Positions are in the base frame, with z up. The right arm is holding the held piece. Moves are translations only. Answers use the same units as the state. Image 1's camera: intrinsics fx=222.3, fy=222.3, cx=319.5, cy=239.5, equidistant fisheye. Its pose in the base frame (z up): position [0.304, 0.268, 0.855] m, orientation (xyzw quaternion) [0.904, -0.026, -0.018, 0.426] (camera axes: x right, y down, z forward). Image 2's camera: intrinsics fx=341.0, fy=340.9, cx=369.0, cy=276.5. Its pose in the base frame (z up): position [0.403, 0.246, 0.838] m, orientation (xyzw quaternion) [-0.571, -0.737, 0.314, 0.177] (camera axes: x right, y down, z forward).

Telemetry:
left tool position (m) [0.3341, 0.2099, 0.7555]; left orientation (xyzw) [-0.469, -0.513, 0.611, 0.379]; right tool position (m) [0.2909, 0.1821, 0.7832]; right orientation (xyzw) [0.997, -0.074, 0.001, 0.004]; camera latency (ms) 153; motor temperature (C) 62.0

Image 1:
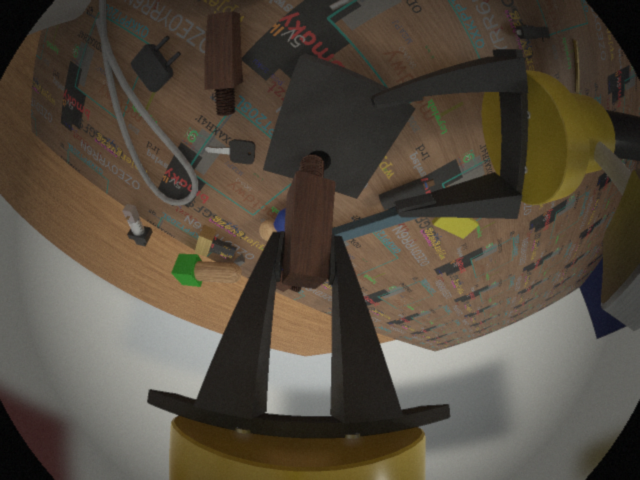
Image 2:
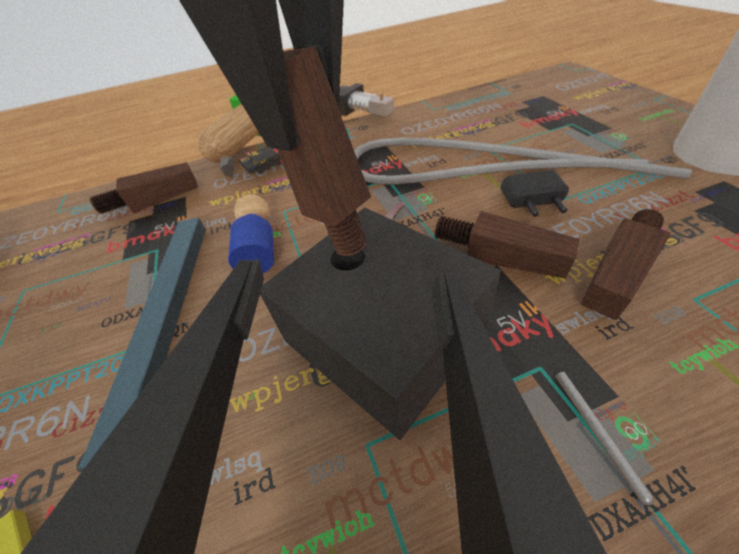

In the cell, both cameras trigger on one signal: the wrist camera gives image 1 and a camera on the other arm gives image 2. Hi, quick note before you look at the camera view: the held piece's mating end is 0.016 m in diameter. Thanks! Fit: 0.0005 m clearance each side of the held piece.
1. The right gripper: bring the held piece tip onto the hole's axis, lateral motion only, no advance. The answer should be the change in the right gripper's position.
[0.0042, -0.0009, 0.0000]
